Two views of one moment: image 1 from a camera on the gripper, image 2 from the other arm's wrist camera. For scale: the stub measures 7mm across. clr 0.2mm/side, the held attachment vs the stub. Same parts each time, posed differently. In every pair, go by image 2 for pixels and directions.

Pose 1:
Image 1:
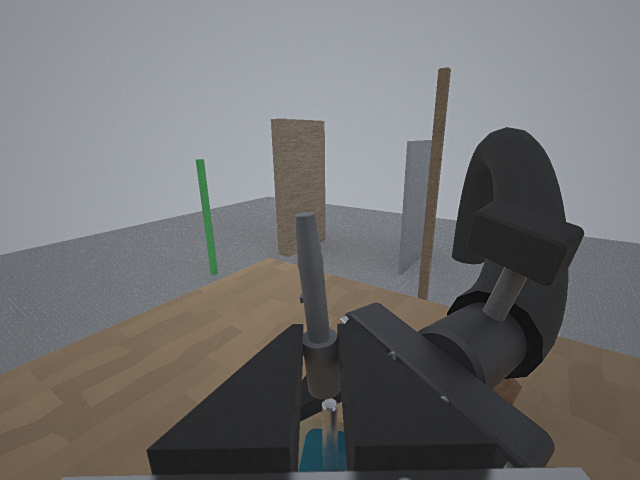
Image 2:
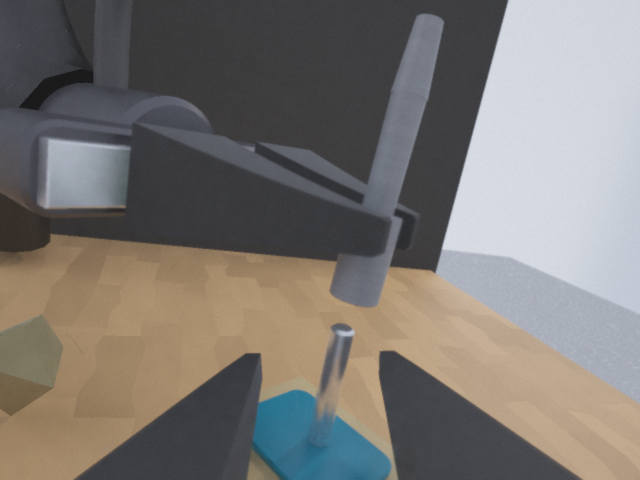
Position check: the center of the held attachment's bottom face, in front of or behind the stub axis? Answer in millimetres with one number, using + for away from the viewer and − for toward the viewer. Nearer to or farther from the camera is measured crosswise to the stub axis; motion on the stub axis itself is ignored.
1.7
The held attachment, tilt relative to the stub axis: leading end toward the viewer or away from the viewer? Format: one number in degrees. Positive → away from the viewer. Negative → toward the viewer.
-4
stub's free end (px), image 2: (343, 327)
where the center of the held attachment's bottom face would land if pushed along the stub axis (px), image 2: (347, 325)
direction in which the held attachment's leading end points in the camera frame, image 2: [-0.24, 0.96, 0.16]

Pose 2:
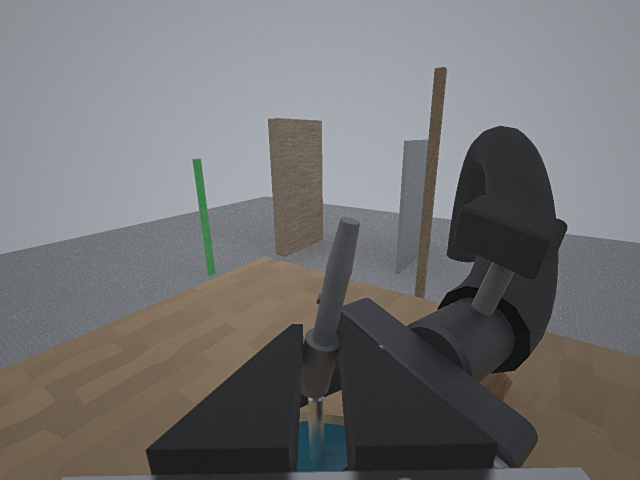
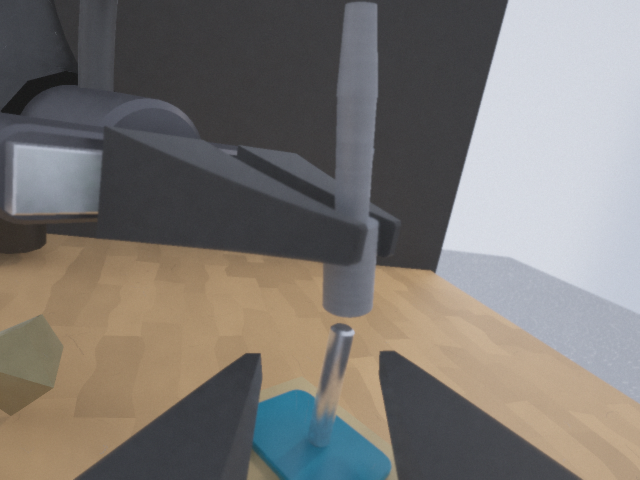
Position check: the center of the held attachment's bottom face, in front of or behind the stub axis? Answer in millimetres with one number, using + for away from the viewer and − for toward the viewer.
1.6
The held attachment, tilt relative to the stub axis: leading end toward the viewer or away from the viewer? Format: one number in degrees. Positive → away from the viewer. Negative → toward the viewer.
8
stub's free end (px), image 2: (343, 327)
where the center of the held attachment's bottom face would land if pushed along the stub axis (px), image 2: (343, 324)
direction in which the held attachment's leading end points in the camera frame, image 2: [-0.02, 0.94, 0.34]

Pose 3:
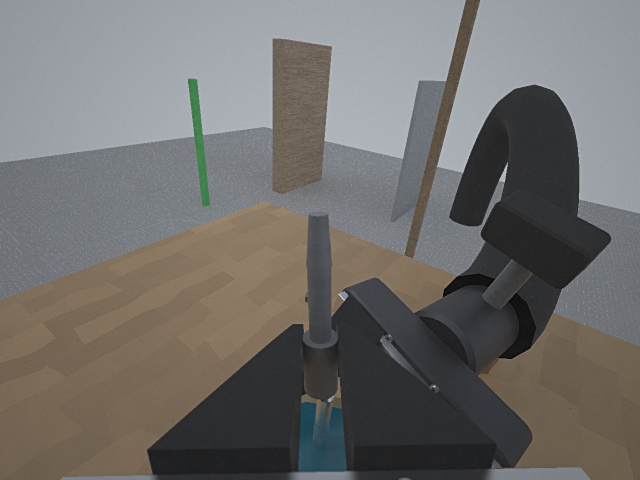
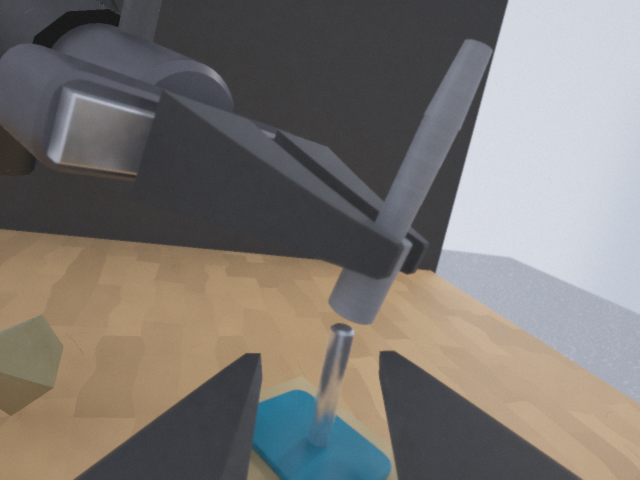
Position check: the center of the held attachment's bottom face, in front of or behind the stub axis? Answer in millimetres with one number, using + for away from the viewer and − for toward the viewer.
2.2
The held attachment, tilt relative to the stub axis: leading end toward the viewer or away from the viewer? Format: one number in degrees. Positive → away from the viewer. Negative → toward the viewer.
1
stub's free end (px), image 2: (343, 327)
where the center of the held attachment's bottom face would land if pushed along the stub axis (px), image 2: (347, 325)
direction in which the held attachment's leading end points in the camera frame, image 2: [-0.39, 0.89, 0.26]

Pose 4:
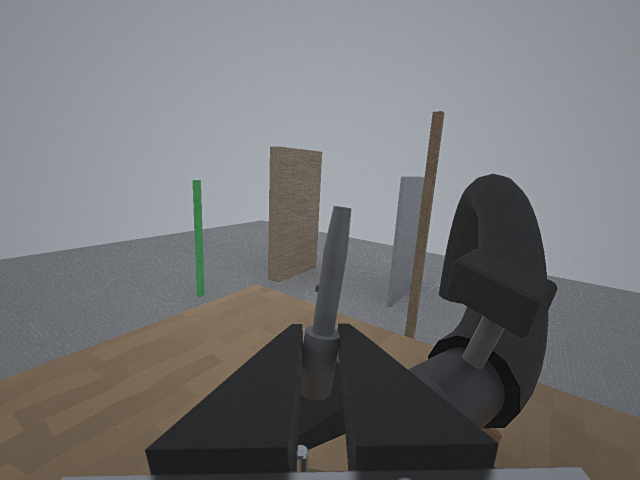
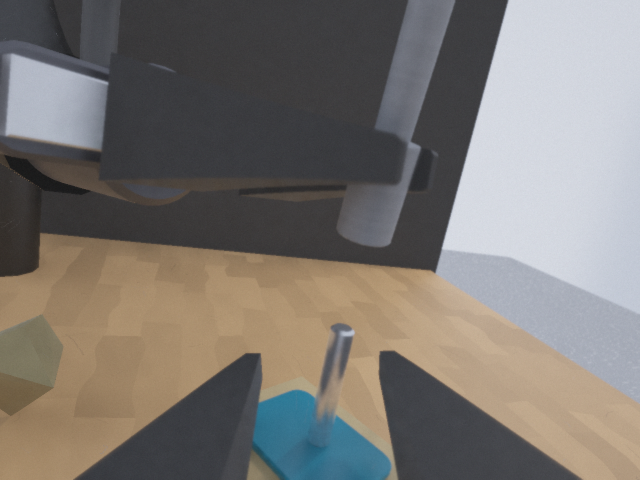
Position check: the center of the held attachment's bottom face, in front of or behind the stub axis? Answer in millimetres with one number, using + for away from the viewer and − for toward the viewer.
-4.5
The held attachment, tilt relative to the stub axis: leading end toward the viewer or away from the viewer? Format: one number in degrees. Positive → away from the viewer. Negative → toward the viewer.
8
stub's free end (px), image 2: (343, 327)
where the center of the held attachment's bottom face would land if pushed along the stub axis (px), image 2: (341, 334)
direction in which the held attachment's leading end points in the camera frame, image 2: [-0.23, 0.90, 0.37]

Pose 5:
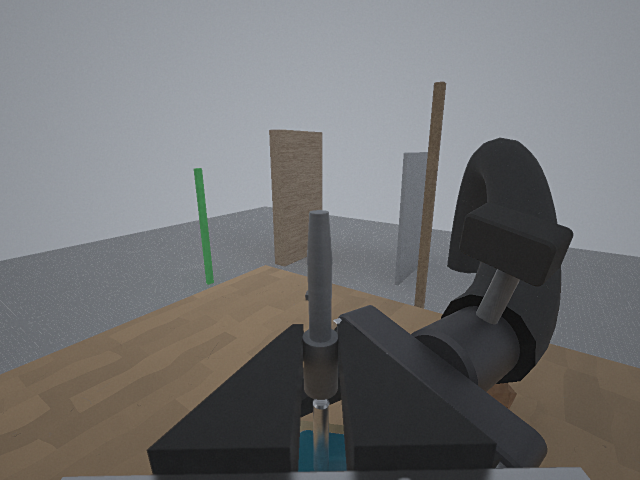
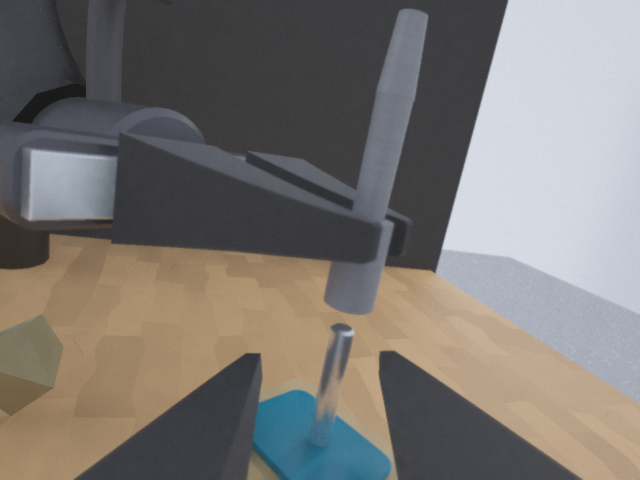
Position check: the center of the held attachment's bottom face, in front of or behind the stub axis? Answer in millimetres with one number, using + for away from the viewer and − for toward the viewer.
0.1
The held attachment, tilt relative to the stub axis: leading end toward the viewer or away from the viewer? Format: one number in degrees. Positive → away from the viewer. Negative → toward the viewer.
0
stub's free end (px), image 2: (343, 327)
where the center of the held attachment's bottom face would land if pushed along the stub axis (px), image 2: (343, 327)
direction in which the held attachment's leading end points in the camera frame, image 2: [-0.19, 0.96, 0.22]
